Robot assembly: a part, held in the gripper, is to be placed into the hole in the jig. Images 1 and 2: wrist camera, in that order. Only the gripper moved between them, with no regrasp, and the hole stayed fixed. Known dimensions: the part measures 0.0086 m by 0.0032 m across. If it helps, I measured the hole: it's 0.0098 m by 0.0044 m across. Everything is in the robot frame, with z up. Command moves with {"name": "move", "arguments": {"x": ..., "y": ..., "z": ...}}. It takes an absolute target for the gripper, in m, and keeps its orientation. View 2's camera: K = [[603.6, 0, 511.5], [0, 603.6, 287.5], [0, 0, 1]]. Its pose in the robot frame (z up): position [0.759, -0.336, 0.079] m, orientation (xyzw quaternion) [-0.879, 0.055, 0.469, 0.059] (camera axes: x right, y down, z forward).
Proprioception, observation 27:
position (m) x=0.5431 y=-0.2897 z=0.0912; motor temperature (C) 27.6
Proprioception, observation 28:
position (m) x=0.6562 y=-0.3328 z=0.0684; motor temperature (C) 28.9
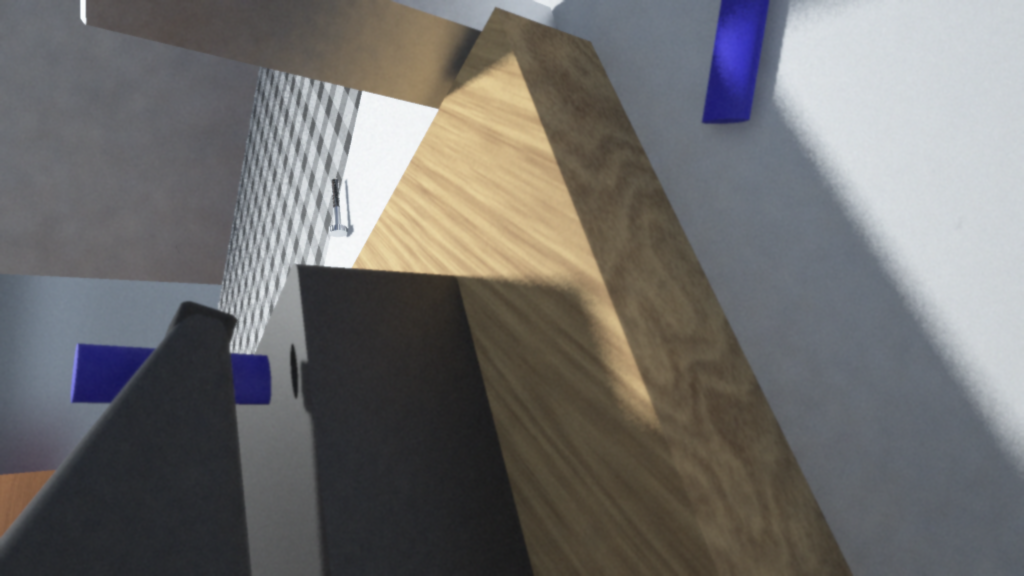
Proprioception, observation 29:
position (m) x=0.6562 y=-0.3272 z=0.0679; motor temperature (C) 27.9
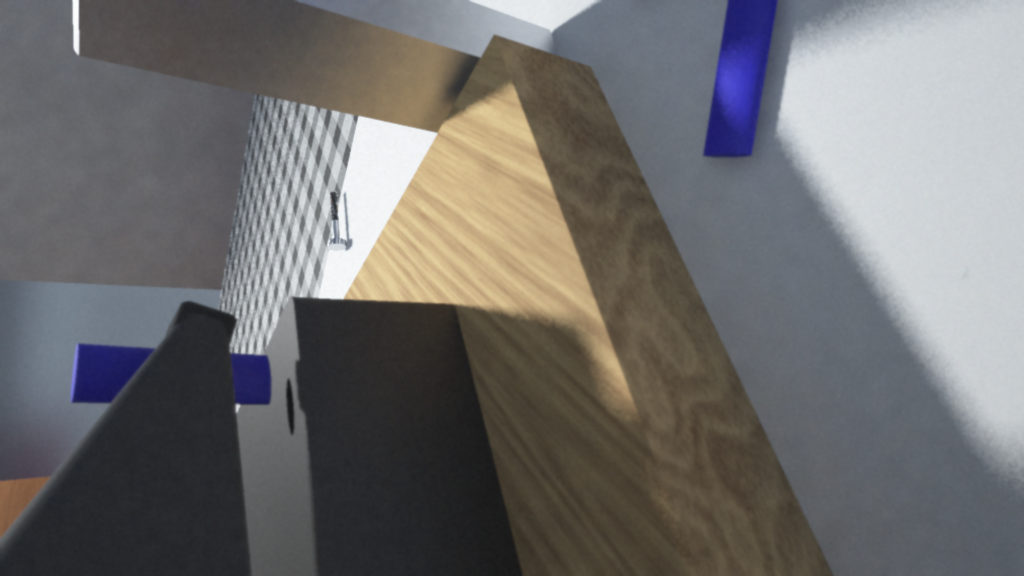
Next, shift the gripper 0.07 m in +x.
{"name": "move", "arguments": {"x": 0.7262, "y": -0.3272, "z": 0.0679}}

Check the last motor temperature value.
27.9 C

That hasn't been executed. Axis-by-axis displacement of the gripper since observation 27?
x=0.1131 y=-0.0375 z=-0.0233
